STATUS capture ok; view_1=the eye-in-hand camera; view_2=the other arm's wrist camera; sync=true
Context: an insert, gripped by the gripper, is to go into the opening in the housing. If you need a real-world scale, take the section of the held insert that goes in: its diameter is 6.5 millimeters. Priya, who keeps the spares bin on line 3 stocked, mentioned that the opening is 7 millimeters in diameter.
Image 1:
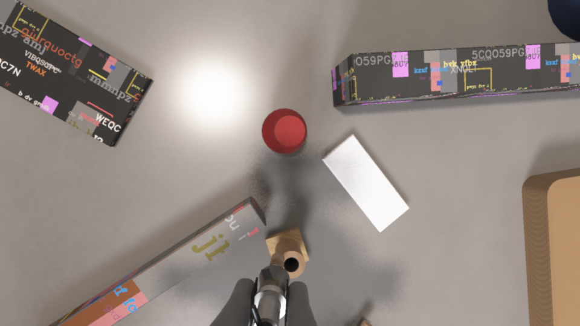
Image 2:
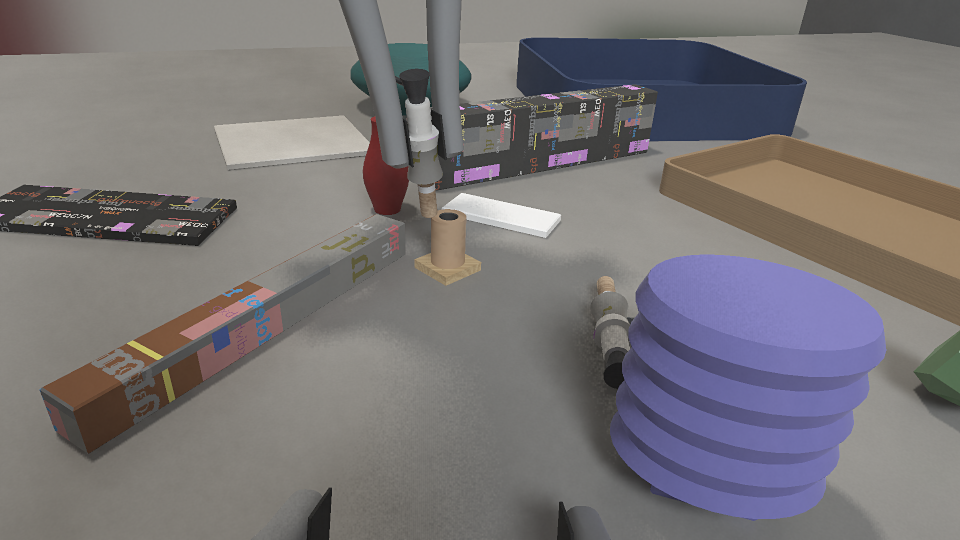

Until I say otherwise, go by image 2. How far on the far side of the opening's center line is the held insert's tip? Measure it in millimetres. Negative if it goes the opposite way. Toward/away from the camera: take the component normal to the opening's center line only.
1

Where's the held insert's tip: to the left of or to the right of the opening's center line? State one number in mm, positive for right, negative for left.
-8

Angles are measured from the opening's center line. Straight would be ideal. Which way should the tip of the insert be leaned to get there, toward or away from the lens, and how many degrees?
Toward the lens, 10.6°

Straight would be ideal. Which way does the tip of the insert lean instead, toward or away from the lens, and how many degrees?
Away from the lens, 10.6°

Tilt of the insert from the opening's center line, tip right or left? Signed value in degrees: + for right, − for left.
5.1
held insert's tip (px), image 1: (277, 258)
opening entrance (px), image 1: (291, 264)
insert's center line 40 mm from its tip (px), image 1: (268, 314)
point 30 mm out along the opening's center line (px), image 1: (299, 295)
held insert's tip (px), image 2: (429, 213)
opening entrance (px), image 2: (448, 216)
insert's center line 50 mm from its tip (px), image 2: (416, 92)
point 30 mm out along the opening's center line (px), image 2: (450, 142)
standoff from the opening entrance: 1 mm
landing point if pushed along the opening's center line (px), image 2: (429, 215)
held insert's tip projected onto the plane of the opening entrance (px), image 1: (277, 257)

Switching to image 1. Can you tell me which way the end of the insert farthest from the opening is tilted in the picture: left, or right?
Left
